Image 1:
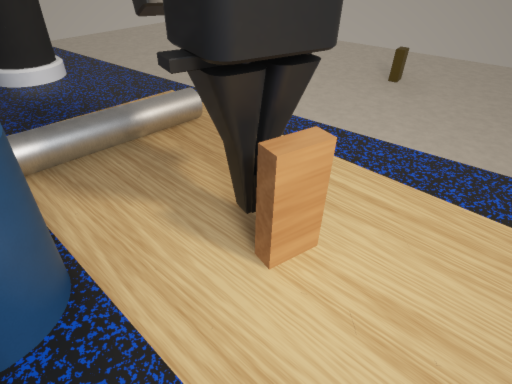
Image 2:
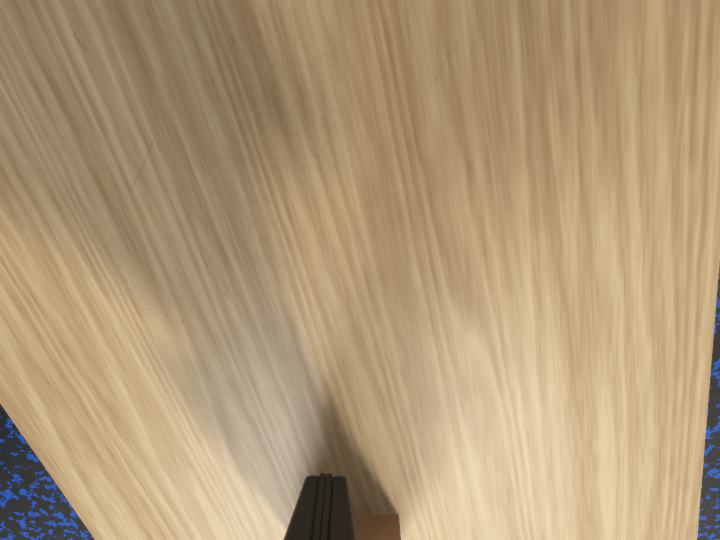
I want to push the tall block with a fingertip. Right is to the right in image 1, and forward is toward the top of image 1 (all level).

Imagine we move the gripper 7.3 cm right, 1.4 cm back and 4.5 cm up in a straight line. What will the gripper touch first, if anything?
The tall block
